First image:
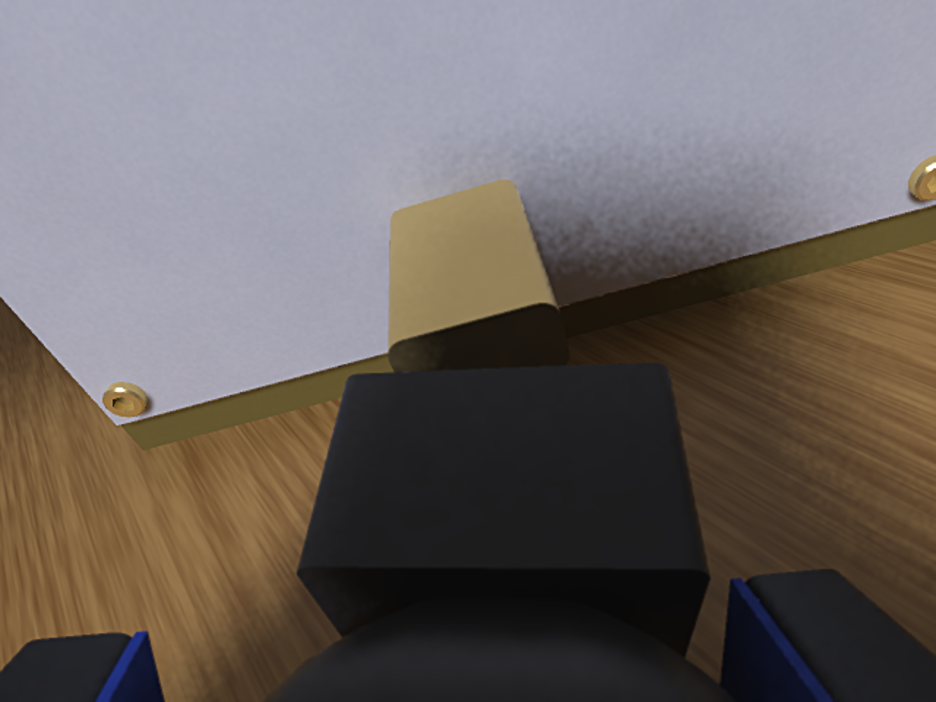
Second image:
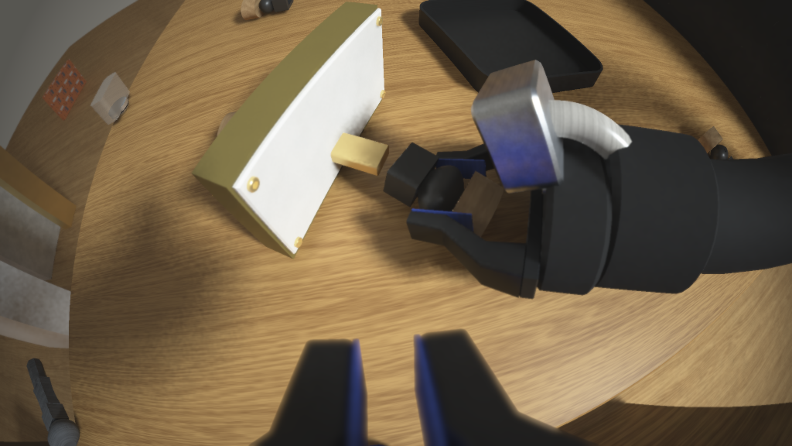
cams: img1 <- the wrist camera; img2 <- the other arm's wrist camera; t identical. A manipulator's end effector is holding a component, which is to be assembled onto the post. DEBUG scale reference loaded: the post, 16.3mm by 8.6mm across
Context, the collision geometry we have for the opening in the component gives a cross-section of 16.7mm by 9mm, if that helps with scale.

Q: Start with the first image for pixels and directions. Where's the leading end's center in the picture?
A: [510, 434]
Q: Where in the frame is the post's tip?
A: [480, 357]
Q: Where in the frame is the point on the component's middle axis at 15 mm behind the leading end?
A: [505, 605]
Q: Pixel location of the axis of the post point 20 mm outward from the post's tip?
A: [509, 539]
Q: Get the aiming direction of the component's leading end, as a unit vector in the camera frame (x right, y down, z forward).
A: [0.07, -0.72, 0.69]
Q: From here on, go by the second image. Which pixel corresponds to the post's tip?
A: [383, 160]
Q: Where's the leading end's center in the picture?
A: [397, 166]
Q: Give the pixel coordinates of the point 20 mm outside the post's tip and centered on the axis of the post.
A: [420, 172]
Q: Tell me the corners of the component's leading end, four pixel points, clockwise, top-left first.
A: [412, 141], [406, 162], [382, 192], [386, 171]
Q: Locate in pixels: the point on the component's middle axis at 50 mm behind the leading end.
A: [481, 215]
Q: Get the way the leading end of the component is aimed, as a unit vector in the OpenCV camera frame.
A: [-0.85, -0.51, 0.13]
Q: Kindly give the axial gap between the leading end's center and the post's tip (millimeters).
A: 7.4 mm
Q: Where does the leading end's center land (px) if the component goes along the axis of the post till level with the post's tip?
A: [384, 162]
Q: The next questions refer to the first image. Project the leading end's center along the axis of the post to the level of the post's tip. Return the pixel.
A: [499, 378]
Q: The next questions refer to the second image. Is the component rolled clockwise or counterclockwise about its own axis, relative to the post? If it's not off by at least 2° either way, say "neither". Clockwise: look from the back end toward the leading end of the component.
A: clockwise
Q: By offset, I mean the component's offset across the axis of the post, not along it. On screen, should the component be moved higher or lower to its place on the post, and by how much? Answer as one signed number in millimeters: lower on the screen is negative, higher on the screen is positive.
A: +0.8 mm
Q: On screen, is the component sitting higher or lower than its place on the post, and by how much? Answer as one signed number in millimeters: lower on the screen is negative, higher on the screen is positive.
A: -0.8 mm
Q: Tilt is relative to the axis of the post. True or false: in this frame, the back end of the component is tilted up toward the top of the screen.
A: False
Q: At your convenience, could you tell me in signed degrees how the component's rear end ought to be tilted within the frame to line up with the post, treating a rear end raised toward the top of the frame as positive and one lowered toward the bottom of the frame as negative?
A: +12°
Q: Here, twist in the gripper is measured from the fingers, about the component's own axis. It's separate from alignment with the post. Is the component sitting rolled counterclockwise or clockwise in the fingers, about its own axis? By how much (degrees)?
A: counterclockwise, 7°
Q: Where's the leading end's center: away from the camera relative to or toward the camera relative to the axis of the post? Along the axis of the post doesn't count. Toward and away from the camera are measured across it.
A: away
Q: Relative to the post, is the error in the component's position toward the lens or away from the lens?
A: Away from the lens
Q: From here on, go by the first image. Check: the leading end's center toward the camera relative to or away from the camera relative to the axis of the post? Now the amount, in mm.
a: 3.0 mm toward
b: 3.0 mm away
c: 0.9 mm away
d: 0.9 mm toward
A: b
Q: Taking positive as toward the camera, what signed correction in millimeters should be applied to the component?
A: +3.0 mm
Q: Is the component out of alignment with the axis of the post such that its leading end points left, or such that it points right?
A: right
